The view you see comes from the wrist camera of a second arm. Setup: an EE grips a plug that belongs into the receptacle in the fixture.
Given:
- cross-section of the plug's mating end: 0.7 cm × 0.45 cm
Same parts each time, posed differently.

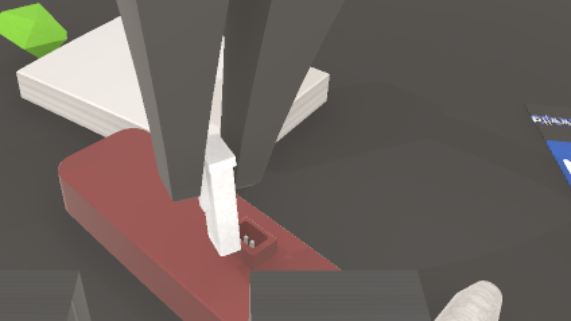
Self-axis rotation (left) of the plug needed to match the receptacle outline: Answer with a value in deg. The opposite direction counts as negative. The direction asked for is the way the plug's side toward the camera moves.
-19
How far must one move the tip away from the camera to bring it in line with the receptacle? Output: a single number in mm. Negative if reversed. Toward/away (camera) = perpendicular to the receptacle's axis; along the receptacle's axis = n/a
8
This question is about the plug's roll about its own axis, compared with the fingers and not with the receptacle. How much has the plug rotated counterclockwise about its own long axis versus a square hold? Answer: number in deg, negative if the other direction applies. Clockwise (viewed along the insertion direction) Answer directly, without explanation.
0
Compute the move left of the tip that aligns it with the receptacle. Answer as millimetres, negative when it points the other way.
-5
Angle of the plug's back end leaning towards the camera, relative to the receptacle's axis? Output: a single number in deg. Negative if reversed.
0
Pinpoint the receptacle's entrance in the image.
(249, 234)

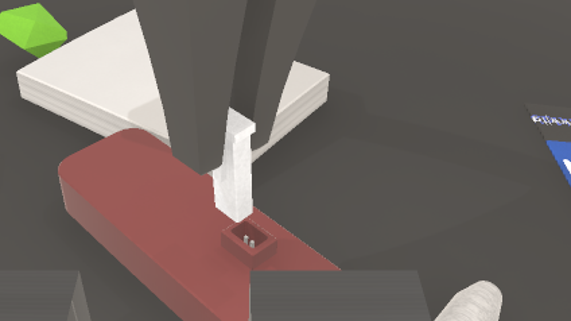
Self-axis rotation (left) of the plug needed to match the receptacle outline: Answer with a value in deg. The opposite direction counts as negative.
0
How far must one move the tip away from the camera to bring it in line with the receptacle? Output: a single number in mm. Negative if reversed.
1
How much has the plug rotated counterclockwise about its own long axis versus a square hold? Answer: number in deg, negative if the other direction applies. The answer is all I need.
0
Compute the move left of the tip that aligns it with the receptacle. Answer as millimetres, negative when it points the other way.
-3
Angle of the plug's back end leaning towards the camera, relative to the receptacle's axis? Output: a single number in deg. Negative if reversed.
4
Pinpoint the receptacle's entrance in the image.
(249, 234)

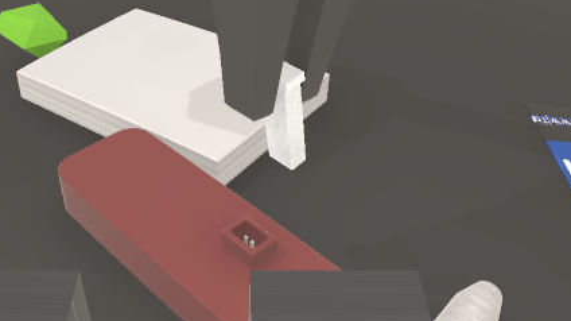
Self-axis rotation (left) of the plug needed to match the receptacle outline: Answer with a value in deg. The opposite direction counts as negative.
0
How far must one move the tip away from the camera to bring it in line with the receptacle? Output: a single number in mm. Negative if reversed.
-10
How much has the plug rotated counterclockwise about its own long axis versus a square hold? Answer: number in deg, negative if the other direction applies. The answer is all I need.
0
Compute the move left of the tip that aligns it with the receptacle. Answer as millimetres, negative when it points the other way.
7
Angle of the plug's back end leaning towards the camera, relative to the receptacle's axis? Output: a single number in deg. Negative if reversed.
9
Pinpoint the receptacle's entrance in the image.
(249, 234)

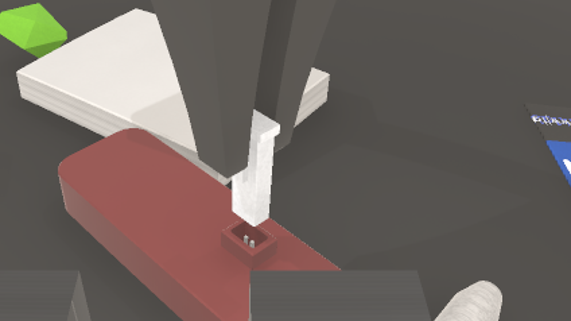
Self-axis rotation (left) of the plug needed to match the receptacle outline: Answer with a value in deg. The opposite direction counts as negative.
0
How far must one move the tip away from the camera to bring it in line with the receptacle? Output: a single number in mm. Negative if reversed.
0
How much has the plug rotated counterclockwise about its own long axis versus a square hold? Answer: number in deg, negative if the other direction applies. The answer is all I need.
0
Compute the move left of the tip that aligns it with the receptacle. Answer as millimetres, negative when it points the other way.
0
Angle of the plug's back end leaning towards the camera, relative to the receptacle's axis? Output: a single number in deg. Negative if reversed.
0
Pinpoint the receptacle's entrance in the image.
(249, 234)
